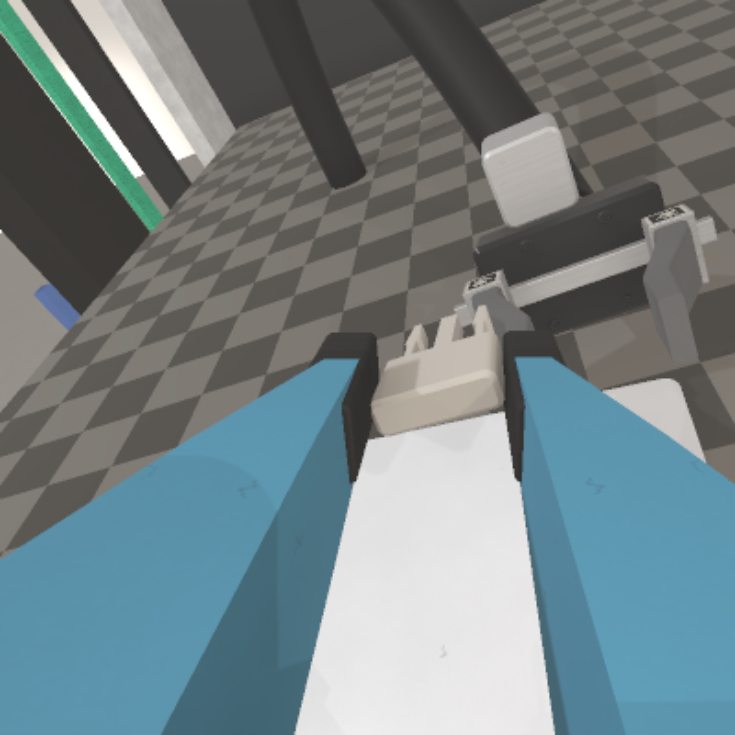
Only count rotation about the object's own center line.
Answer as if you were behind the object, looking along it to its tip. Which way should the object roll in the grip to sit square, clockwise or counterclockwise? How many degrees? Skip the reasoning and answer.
Clockwise, 18.4°

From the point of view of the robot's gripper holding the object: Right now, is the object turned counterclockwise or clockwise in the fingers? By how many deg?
Counterclockwise, 18.4°

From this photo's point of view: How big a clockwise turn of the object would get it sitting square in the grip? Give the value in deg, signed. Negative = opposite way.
18.4

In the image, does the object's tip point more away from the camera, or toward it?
Away
